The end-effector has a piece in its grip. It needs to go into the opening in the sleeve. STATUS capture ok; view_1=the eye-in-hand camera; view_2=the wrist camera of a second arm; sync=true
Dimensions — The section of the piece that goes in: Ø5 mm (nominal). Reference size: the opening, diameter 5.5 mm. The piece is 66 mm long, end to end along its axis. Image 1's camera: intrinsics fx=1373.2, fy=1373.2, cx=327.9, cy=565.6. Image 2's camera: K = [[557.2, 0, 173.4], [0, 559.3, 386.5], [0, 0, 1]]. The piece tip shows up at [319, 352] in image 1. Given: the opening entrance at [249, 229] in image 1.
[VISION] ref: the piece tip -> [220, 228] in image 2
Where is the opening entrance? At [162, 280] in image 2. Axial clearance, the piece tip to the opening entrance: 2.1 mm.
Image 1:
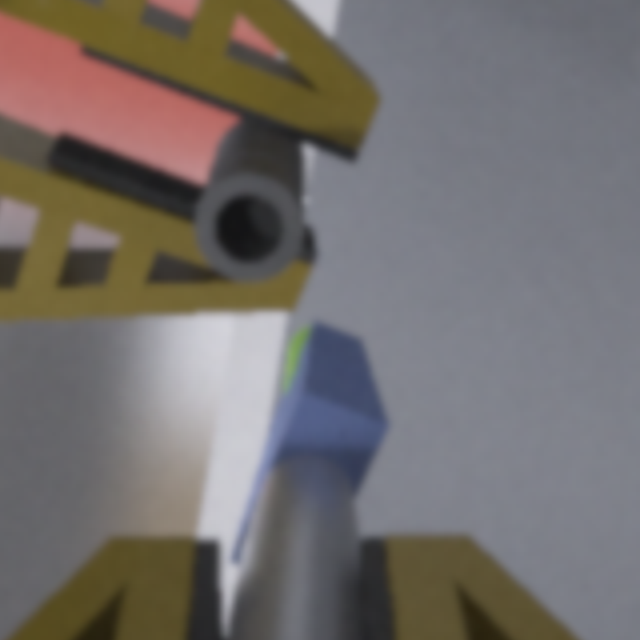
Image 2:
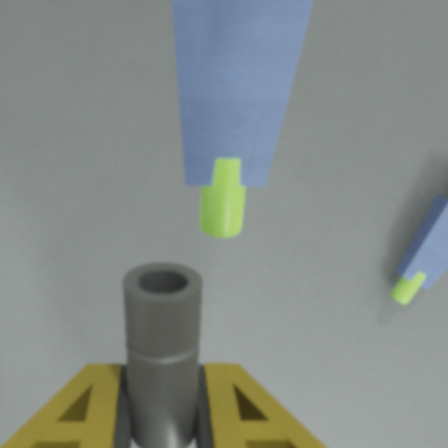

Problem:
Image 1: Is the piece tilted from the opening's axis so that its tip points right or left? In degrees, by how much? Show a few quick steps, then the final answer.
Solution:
Tip at [319, 352]
30 mm back along its center line: [305, 518]
If it were straight, that would be at [318, 517]
The difference has a component of 13.3 px left
At about 15.54 px/mm, that's 13.3 / 15.54 = 0.9 mm
Its tail end leans asin(0.9 / 30) = 2° that way, so its tip points right
=> 2 degrees right
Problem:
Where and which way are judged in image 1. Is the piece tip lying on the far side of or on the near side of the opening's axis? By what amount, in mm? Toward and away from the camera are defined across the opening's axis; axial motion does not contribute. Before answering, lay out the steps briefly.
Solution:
Image 1: tip at [319, 352], opening at [249, 229]
Image 2: tip at [220, 228], opening at [162, 280]
Let g be the gap along the axis, d the offset away from image 1's camera, and s the offset to the right in image 1
s ≈ 6.5 mm
In image 1 it looks 8.8 mm out along the axis: 0.27 g + 0.96 d - 0.1 s = 8.8
In image 2 it looks 6.2 mm out along the axis: 0.88 g + 0.14 d + 0.46 s = 6.2
Solving: g = 2.2 mm, d = 9.2 mm
=> 9.2 mm to the far side
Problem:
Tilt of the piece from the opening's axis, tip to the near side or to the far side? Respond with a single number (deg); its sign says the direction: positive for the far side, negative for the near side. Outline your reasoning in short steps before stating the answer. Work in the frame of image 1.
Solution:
If it were straight, the piece would be seen about 20° from end-on
It's seen about 21° from end-on
Its tail end leans 21 - 20 = 1° to the far side, so its tip points to the near side
=> -1
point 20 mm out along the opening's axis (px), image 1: [236, 309]
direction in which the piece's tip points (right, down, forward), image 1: [0.02, -0.49, 0.87]
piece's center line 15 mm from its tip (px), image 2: [231, 90]
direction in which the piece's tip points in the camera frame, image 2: [-0.02, 0.76, 0.66]
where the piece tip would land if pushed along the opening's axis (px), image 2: [218, 245]
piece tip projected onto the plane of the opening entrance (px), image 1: [319, 343]
